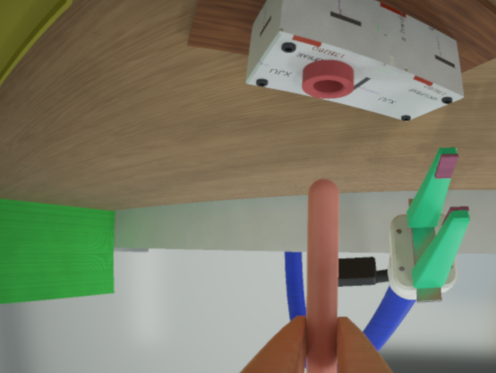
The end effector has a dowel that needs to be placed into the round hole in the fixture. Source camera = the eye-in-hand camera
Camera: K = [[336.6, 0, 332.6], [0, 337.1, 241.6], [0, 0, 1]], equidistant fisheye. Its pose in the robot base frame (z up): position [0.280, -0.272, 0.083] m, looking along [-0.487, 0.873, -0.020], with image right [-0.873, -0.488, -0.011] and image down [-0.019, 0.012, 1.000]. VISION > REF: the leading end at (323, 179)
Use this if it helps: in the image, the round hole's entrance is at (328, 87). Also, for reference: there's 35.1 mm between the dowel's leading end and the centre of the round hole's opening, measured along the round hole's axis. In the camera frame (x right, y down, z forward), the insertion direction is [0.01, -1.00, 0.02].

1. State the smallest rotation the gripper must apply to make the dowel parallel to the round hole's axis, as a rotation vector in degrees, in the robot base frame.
[0, 0, 0]
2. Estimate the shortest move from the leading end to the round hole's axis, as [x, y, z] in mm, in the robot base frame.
[-0.8, -0.5, 0.0]
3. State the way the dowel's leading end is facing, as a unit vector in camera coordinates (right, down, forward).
[0.01, -1.00, 0.02]
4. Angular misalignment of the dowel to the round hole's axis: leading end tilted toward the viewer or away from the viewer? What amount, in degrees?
0.1° away
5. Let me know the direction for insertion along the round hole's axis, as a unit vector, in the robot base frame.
[0.00, 0.00, -1.00]
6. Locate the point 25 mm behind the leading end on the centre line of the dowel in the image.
(322, 252)
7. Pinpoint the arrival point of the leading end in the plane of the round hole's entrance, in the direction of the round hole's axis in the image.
(325, 88)
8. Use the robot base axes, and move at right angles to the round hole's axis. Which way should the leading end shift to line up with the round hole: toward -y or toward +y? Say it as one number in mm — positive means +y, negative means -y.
-0.5
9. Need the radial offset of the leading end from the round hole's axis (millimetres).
0.9
